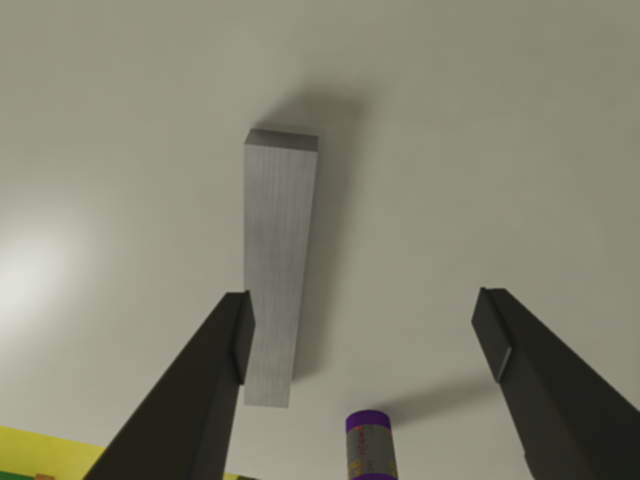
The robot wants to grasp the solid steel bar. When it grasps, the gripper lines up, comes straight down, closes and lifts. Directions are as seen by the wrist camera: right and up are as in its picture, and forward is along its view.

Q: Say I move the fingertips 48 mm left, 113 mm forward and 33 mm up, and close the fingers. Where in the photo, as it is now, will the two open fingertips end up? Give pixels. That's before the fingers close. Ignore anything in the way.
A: (205, 219) and (319, 217)

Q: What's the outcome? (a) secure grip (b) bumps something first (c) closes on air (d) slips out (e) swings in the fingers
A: e

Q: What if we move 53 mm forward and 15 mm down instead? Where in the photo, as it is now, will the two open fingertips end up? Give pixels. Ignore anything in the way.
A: (273, 320) and (427, 318)

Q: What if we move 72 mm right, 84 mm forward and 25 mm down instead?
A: (415, 326) and (547, 324)

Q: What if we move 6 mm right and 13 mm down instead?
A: (273, 350) and (495, 347)

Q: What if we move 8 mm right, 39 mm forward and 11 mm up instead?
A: (289, 264) and (457, 262)

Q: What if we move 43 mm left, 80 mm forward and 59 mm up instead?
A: (196, 167) and (329, 164)

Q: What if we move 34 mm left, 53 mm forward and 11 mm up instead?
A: (197, 262) and (351, 259)

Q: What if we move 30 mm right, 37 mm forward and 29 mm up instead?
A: (342, 222) and (512, 218)
